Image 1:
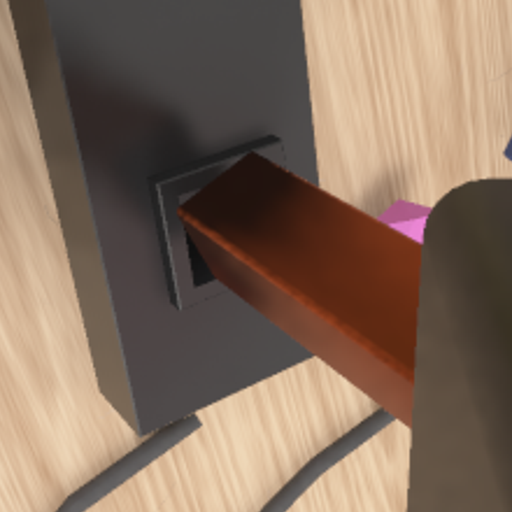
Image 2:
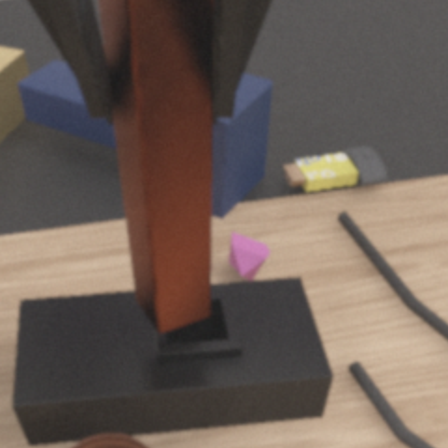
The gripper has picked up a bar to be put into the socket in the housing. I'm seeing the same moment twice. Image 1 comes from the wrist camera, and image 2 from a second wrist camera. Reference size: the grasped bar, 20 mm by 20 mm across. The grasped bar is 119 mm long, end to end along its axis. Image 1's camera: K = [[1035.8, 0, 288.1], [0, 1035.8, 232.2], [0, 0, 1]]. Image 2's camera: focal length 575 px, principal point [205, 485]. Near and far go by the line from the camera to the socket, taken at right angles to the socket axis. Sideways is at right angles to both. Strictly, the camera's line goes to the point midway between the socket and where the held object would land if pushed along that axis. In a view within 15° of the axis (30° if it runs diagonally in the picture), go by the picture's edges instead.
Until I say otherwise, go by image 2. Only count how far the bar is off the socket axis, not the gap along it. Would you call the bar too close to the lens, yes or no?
Yes

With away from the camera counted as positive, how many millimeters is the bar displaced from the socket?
-4.9 mm

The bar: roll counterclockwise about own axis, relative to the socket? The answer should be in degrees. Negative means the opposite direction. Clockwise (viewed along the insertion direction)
+20

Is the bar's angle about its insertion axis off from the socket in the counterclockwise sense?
Yes.

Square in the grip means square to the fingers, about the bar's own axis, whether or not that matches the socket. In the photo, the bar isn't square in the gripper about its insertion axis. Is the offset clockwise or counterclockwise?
Counterclockwise

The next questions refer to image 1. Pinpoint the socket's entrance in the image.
[231, 226]

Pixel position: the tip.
[235, 216]

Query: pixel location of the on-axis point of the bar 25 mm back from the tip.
[305, 262]

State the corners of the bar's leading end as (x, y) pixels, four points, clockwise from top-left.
[174, 210], [254, 148], [292, 222], [218, 282]

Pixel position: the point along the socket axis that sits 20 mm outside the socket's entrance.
[282, 260]

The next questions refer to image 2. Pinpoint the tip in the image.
[172, 306]

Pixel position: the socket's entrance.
[195, 321]

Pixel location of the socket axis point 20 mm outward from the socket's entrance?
[194, 274]

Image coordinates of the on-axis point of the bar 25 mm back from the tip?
[169, 240]

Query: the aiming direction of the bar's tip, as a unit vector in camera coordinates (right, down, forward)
[0.00, 0.54, 0.84]

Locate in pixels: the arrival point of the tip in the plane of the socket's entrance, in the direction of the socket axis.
[174, 331]

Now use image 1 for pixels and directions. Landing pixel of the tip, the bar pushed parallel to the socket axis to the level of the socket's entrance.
[209, 199]

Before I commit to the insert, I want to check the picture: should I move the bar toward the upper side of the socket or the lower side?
Move it toward the lower side in the picture.
